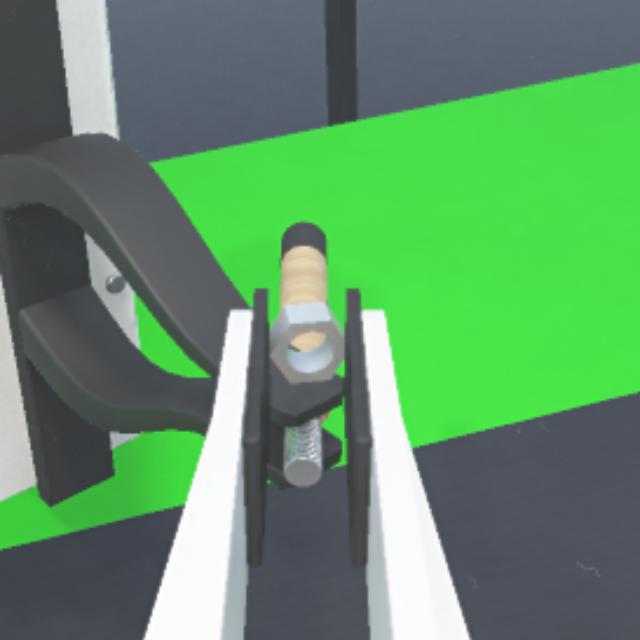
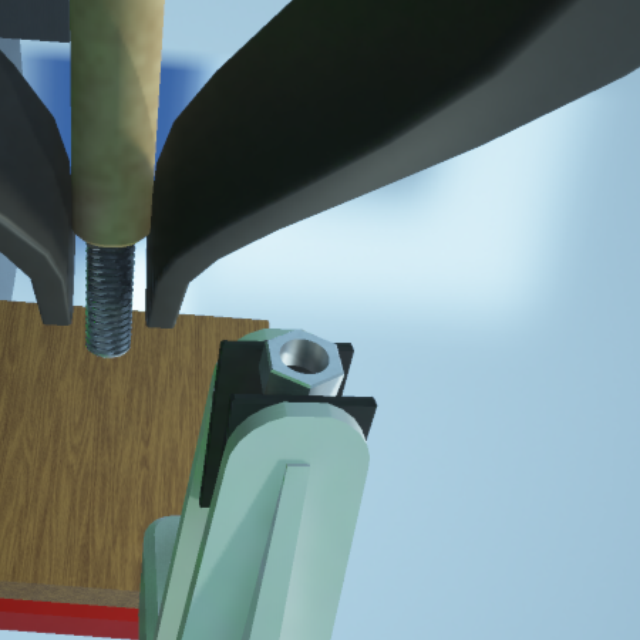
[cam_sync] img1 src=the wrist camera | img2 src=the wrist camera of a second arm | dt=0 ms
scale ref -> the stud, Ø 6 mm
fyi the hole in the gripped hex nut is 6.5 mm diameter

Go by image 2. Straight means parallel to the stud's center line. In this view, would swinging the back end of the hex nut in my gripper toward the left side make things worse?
Yes
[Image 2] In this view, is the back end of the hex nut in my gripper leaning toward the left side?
Yes
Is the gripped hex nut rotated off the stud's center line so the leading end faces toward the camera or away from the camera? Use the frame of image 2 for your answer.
toward
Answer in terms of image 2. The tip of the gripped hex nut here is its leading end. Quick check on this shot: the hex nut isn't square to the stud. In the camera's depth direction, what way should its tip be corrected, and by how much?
Away from the camera, 9°
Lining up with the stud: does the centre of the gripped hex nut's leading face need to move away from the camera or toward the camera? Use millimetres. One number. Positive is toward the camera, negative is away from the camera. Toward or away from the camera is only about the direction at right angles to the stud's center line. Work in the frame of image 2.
+4.4
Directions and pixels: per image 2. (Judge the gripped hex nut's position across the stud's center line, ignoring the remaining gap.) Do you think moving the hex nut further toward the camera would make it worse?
No
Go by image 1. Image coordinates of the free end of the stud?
(302, 472)
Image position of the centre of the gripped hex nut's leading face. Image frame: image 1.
(304, 332)
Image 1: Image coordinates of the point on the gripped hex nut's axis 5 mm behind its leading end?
(310, 352)
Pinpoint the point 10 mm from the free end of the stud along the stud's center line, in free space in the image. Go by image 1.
(302, 517)
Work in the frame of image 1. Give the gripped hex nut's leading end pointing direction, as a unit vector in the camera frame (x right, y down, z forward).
[-0.17, -0.55, 0.82]
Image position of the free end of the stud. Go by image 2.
(108, 345)
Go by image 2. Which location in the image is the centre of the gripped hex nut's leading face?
(304, 356)
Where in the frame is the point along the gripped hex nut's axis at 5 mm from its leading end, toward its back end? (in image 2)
(296, 382)
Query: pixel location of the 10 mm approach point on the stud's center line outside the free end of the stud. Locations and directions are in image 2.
(106, 405)
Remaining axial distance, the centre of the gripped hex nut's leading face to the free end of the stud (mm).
1.0 mm
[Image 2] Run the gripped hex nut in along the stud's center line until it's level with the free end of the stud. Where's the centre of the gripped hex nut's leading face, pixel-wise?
(305, 349)
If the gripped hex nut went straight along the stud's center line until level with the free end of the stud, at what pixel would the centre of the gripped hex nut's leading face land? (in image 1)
(304, 328)
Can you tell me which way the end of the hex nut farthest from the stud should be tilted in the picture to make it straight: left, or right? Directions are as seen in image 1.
Left
